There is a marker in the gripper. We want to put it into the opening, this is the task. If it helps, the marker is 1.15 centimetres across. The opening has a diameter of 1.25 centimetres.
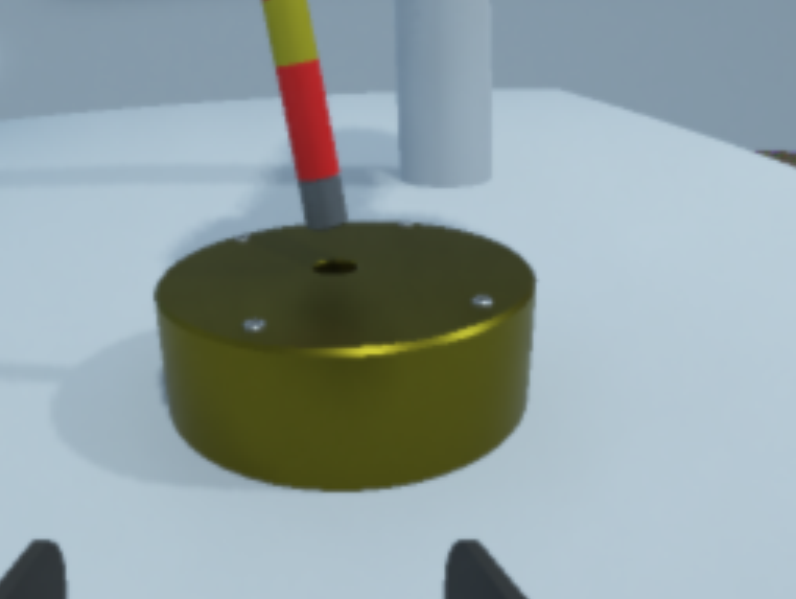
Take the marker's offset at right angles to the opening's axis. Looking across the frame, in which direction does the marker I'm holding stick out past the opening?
To the left.
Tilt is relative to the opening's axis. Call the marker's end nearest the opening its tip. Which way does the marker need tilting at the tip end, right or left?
Left
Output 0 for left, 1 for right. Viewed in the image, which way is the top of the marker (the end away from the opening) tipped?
0
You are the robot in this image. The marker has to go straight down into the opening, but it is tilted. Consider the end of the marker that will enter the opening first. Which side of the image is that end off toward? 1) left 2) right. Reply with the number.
2
